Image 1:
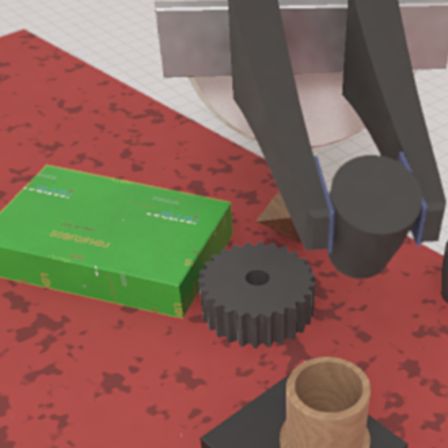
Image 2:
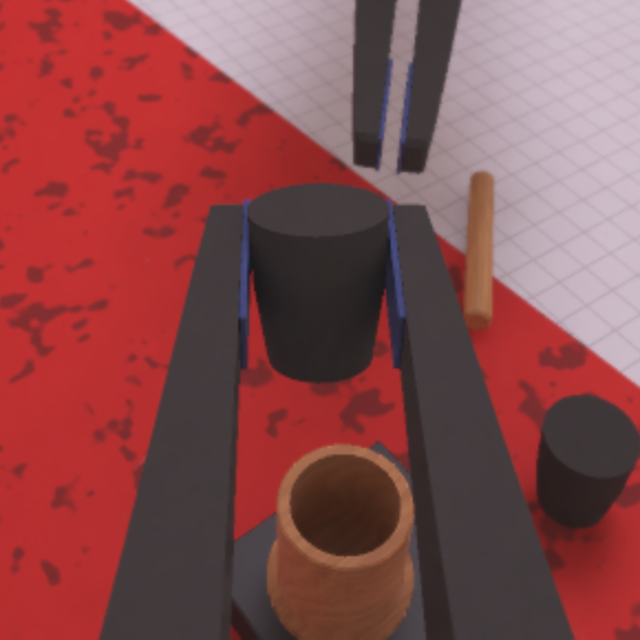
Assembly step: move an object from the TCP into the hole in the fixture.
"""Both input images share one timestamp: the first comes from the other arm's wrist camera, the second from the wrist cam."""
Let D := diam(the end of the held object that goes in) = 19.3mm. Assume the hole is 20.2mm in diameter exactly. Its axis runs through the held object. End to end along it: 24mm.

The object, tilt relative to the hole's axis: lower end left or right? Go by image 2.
Right
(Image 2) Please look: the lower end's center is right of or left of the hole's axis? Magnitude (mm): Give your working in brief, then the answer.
Lower end at (320, 355), hole at (345, 503)
Gap along the axis ≈ 46.0 mm
Pushed straight in, it lands at (314, 520)
Its miss has a component of 30.1 px left
Scale that way ≈ 5.56 px/mm
Offset = 30.1 / 5.56 = 5.4 mm
=> Left, 5.4 mm
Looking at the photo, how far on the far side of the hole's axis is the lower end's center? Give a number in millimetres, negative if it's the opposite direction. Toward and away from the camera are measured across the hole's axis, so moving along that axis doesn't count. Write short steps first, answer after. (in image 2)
Image 2: lower end at (320, 355), hole at (345, 503)
Image 1: lower end at (358, 251), hole at (328, 386)
Let g be the gap along the axis, d the offset away from image 2's camera, and s the offset to the right in image 2
s ≈ -5.4 mm
In image 2 it looks 20.3 mm out along the axis: 0.52 g + 0.86 d + 0.02 s = 20.3
In image 1 it looks 34.1 mm out along the axis: 0.67 g - 0.74 d - 0.1 s = 34.1
Solving: g = 45.7 mm, d = -3.9 mm
=> -3.9
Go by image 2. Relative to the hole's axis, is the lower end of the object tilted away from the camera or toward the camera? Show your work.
If it were straight, the object would be seen about 39° from end-on
It's seen about 60° from end-on
Its tail end leans 60 - 39 = 21° away from the camera, so its lower end points toward the camera
=> Toward
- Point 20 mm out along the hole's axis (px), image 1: (332, 337)
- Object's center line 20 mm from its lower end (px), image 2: (318, 231)
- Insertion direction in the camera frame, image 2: [-0.02, 0.79, 0.62]
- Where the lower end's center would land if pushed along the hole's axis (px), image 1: (345, 376)
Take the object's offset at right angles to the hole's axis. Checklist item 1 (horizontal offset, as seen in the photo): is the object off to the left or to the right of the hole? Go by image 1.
Right
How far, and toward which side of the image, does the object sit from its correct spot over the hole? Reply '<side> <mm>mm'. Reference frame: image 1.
right 4.8mm
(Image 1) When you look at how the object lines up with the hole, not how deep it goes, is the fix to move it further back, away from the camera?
No
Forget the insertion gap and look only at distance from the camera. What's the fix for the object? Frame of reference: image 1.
Move it toward the camera.
